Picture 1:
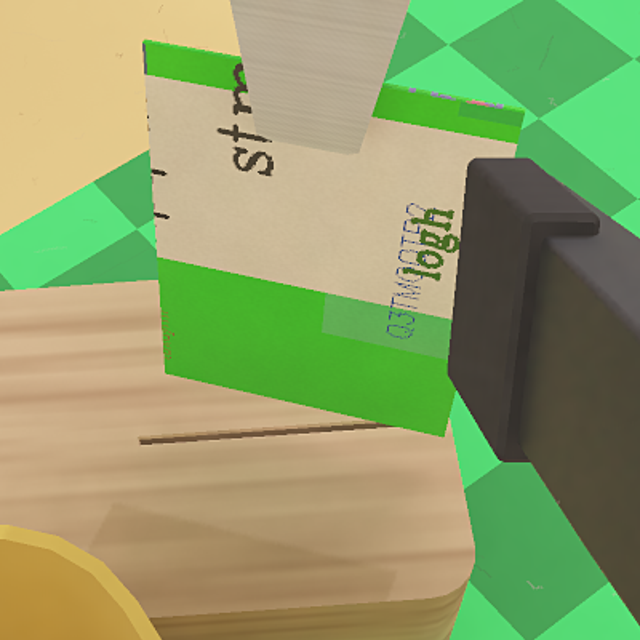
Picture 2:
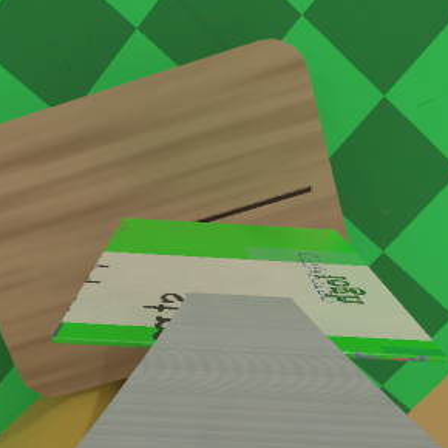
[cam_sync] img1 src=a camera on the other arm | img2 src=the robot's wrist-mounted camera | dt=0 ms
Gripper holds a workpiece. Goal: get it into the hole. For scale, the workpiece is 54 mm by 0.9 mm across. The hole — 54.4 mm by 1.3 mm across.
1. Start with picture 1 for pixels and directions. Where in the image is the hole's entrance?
(277, 431)

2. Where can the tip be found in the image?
(302, 403)

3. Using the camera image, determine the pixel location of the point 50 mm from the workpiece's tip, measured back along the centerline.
(315, 237)

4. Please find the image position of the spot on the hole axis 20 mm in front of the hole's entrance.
(280, 375)

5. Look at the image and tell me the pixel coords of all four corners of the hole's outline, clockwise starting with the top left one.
(144, 438), (410, 419), (411, 424), (144, 443)

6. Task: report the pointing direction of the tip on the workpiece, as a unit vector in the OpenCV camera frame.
[0.05, 0.54, 0.84]

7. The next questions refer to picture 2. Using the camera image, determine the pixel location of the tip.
(230, 225)

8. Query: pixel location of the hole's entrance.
(213, 218)

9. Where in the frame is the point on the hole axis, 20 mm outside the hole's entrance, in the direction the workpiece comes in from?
(213, 234)

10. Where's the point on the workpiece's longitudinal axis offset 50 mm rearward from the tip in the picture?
(239, 278)

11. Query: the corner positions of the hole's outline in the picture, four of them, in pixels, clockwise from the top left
(120, 244), (306, 188), (307, 193), (122, 248)

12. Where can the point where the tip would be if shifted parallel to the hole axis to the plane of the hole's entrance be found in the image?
(229, 217)

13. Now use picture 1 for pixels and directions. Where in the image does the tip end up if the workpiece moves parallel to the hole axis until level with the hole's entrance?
(300, 433)

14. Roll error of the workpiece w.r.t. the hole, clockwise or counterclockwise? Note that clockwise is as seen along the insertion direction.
clockwise

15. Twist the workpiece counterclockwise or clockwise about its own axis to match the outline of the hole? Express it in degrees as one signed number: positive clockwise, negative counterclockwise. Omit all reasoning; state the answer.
-20.1

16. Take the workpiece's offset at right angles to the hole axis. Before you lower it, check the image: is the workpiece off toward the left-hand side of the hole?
No
